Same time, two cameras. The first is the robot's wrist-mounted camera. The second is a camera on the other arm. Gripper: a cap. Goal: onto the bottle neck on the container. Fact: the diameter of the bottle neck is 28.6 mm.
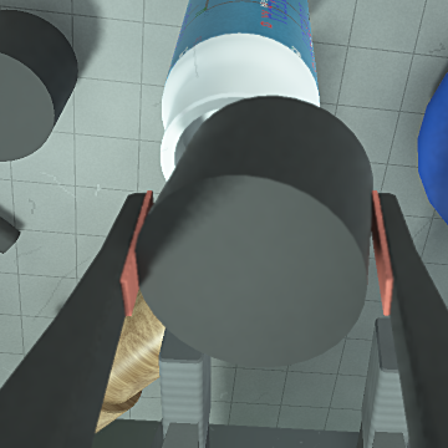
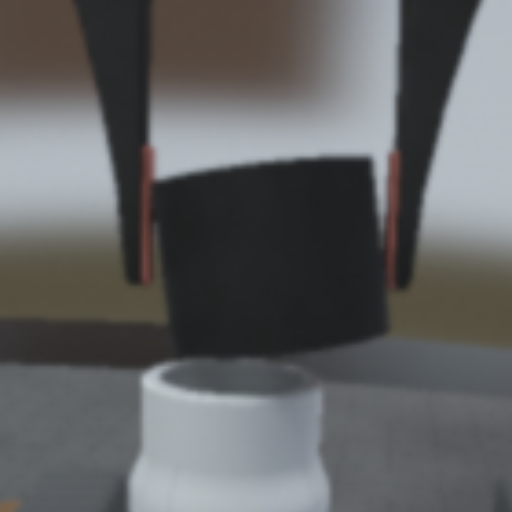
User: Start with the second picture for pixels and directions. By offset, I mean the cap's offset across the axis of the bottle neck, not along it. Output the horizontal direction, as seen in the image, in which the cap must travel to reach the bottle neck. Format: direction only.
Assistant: left

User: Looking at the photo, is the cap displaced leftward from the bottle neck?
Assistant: No

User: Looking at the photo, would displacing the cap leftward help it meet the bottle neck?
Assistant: Yes

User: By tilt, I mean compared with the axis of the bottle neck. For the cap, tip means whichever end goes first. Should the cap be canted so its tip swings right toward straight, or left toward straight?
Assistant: Left

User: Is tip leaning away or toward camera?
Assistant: toward
